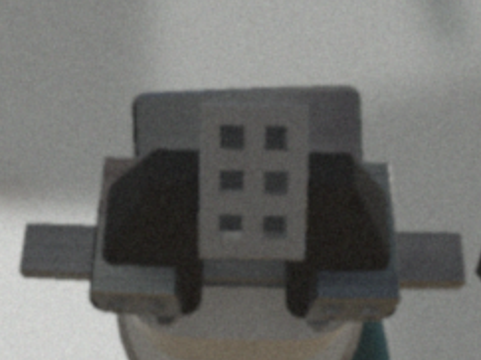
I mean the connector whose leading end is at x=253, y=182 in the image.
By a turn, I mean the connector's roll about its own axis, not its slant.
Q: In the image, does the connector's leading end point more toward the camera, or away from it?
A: Toward
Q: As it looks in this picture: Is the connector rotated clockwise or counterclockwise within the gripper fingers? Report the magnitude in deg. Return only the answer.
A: 0°
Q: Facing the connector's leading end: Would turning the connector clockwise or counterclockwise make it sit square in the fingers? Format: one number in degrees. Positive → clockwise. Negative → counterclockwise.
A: 0
